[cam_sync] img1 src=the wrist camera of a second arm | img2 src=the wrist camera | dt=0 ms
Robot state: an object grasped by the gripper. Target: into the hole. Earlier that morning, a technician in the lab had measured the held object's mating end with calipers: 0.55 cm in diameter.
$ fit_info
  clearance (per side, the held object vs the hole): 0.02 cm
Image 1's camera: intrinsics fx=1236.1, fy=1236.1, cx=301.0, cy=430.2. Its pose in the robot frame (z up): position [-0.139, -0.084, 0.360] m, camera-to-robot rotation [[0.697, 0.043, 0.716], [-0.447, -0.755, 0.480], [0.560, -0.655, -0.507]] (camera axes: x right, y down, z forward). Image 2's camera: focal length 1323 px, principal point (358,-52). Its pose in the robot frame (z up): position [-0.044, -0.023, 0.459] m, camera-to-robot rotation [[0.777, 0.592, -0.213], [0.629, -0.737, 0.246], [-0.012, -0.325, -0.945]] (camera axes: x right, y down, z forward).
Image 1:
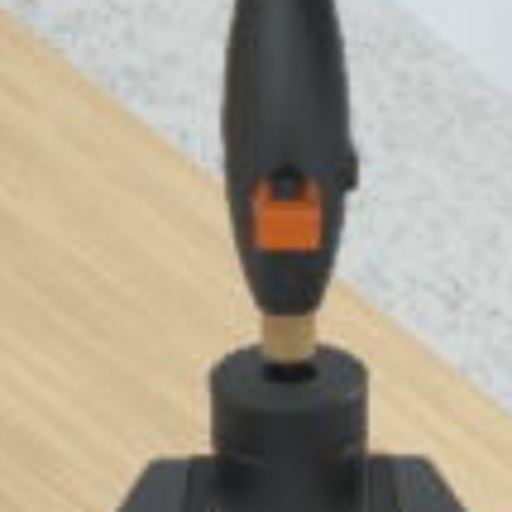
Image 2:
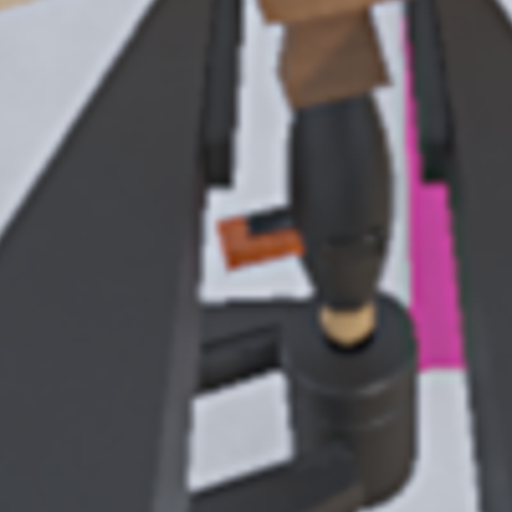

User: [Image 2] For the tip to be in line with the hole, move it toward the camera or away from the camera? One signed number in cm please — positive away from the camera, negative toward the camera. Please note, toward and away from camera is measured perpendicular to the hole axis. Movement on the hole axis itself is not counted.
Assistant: 0.00
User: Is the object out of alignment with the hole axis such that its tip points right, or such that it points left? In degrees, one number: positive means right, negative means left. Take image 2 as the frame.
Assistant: 0.2
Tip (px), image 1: (288,349)
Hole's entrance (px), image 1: (289,371)
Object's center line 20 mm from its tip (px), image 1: (286,151)
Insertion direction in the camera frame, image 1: [0.00, 0.88, 0.47]
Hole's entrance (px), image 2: (348,334)
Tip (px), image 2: (347,320)
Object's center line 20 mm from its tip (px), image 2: (340,198)
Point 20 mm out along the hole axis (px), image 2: (342,214)
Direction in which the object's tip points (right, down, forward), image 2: [0.03, 0.81, 0.58]
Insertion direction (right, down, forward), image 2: [0.03, 0.81, 0.58]
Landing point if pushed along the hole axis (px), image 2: (348,334)
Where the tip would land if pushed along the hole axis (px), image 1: (288,371)
